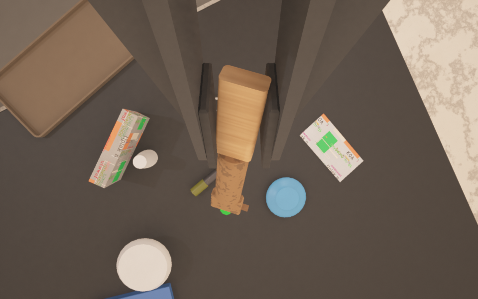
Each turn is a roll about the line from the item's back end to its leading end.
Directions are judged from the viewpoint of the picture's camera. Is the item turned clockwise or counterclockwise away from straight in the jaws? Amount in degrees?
17 degrees clockwise
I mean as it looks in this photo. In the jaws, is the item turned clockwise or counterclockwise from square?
clockwise
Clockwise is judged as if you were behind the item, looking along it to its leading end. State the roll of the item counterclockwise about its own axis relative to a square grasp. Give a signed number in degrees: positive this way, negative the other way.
-17
